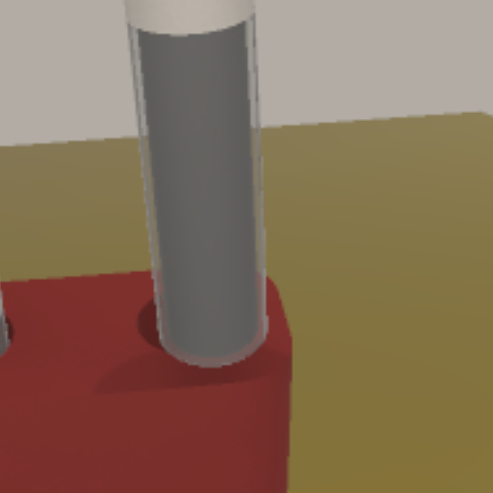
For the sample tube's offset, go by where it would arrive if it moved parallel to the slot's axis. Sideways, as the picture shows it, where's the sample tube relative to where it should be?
Too far right

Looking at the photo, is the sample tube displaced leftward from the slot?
No

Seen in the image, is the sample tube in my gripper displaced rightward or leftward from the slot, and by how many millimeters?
Rightward, 3.1 mm

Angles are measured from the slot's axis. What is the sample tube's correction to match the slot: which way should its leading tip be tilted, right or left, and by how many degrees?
Left, 1.5 degrees

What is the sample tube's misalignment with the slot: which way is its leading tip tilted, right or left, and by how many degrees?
Right, 1.5 degrees

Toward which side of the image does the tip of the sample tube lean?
Right

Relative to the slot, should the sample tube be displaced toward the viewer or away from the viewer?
Away from the viewer

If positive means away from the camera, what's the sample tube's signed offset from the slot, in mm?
-11.7 mm

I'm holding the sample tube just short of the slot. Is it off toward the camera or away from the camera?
It's off toward the camera.
